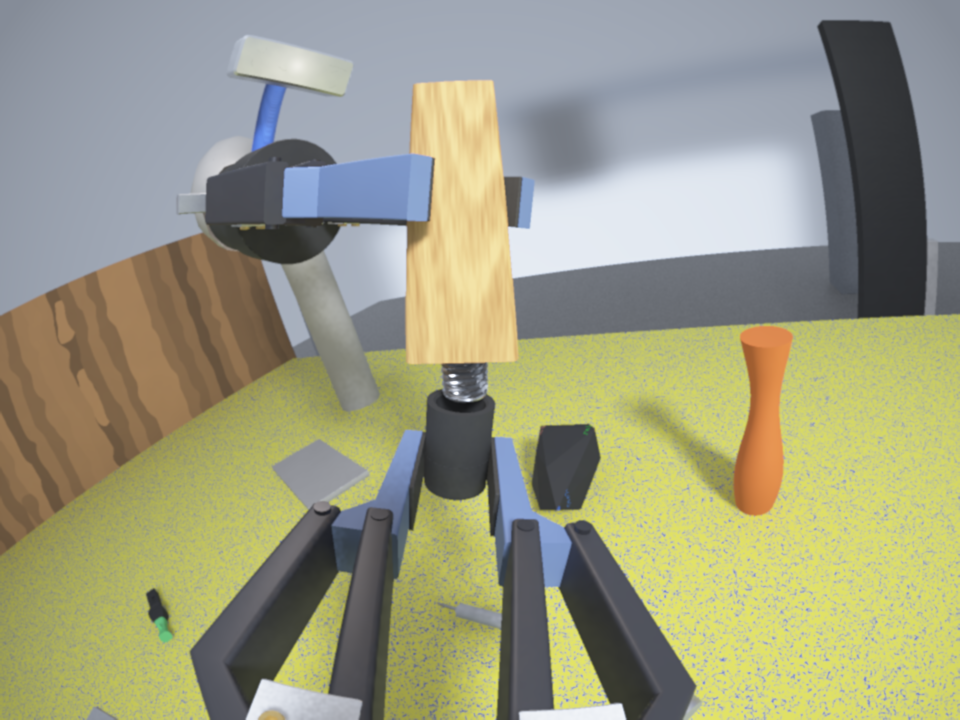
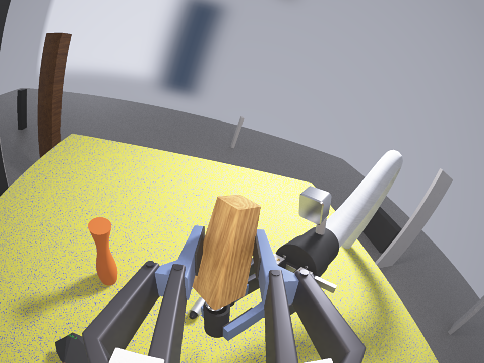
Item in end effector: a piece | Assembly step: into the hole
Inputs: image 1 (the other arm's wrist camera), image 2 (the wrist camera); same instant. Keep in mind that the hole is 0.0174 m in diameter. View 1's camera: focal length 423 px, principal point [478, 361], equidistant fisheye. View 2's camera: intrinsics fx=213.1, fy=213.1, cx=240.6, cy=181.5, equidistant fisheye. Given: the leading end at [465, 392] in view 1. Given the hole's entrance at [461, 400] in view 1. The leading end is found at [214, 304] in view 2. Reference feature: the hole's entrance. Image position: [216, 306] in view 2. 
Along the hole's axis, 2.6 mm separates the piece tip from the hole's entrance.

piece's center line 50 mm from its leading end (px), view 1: [459, 246]
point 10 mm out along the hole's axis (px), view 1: [463, 373]
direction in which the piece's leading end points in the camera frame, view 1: [0.02, 0.90, 0.43]
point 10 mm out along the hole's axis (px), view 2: [216, 299]
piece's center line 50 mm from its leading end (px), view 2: [224, 260]
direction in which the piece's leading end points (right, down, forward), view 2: [-0.22, 0.95, 0.24]
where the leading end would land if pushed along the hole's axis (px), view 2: [214, 306]
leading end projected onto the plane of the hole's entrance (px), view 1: [465, 398]
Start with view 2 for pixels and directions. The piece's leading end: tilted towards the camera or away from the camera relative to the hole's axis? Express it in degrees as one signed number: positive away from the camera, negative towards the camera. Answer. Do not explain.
1
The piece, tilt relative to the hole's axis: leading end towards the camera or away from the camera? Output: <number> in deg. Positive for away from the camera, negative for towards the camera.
1
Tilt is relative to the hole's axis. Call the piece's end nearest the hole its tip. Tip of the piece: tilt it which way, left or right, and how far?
9° to the right
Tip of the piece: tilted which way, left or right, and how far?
9° to the left
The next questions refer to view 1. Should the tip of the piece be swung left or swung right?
It should be swung left.
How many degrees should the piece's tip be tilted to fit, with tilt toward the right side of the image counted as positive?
-6°
